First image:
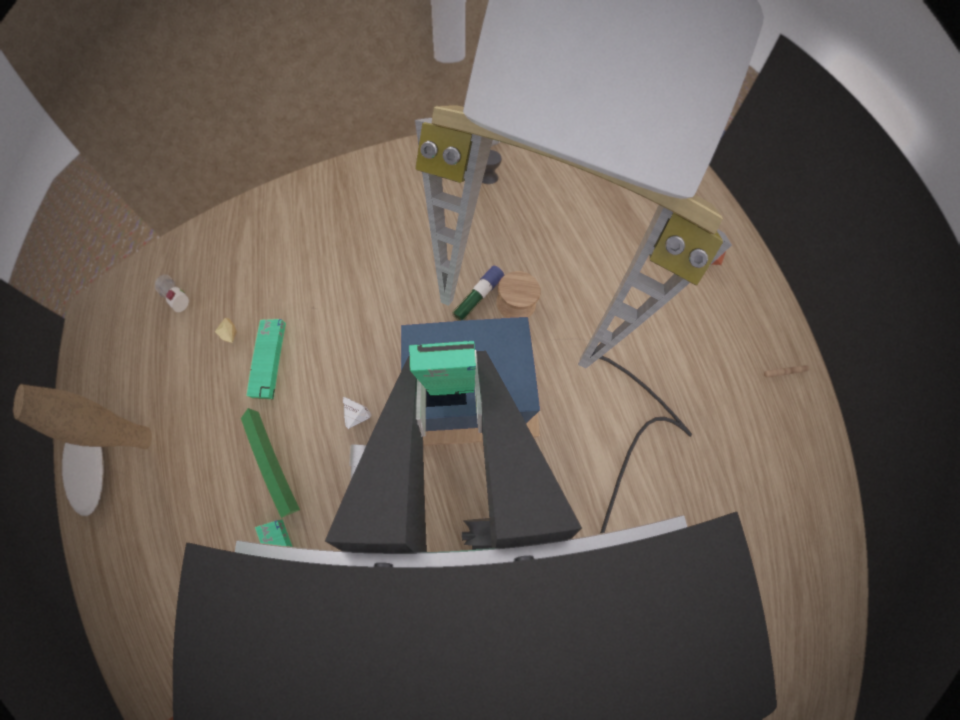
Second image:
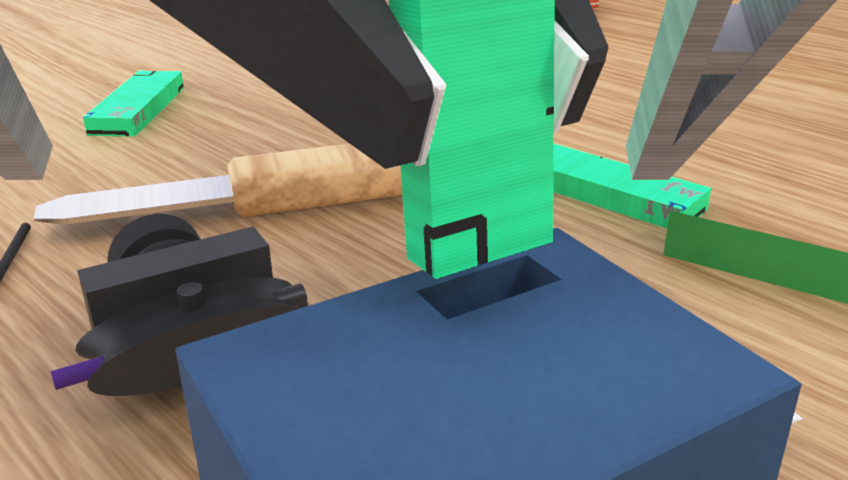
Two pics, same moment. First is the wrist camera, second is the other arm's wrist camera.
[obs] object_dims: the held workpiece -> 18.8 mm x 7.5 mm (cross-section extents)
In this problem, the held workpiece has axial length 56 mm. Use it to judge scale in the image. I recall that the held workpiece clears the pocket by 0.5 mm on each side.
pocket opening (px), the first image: (444, 397)
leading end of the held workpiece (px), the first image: (451, 385)
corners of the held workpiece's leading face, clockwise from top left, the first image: (430, 378), (472, 375), (473, 392), (430, 395)
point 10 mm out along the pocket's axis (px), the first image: (443, 392)
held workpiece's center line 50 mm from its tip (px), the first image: (443, 360)
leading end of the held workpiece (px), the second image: (480, 250)
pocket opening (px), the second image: (489, 285)
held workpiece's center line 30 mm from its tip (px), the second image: (473, 26)
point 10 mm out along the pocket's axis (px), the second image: (491, 224)
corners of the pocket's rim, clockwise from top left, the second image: (415, 291), (527, 254), (561, 279), (447, 319)
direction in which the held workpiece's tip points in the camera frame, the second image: [0.06, 0.91, 0.41]
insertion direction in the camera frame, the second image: [0.01, 0.87, 0.48]
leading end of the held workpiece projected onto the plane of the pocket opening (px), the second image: (479, 302)
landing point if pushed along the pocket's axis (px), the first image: (452, 389)
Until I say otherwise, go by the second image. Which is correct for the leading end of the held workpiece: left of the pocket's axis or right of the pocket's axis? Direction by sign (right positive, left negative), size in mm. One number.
-1.4
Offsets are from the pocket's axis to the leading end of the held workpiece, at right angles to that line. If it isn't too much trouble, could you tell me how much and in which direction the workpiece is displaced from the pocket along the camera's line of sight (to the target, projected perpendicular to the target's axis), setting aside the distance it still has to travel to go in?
4.7 mm toward the camera
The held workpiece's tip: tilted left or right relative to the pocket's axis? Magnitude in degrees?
right, 3 deg
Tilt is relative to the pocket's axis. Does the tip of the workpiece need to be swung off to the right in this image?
No.
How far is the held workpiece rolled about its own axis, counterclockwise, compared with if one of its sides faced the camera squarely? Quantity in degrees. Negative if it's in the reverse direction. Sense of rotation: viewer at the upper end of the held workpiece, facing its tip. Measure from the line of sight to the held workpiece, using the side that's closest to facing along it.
33
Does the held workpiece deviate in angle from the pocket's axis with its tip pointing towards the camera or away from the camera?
towards
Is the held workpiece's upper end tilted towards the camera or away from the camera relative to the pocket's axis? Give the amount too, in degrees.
away, 5 deg
